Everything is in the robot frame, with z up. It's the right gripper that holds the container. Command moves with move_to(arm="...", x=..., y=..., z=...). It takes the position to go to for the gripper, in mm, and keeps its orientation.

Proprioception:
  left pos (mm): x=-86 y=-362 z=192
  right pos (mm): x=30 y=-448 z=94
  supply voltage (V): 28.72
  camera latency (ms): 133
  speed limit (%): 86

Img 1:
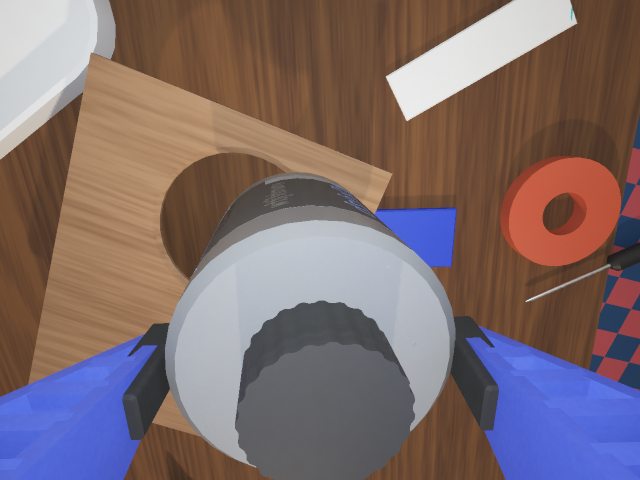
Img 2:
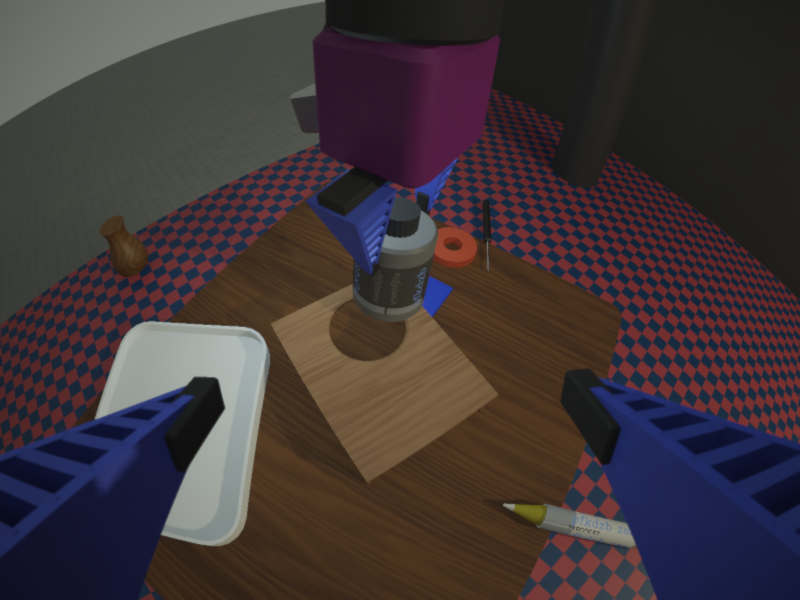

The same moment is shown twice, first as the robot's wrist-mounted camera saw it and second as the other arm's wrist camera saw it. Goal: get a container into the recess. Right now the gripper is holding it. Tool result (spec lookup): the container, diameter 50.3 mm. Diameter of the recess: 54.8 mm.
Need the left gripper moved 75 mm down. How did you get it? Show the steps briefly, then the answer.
Now at x=-86 y=-362 z=192
Move by x=0 y=0 z=-75
x: -86 + 0 = -86
y: -362 + 0 = -362
z: 192 - 75 = 117
So: move_to(arm="left", x=-86, y=-362, z=117)
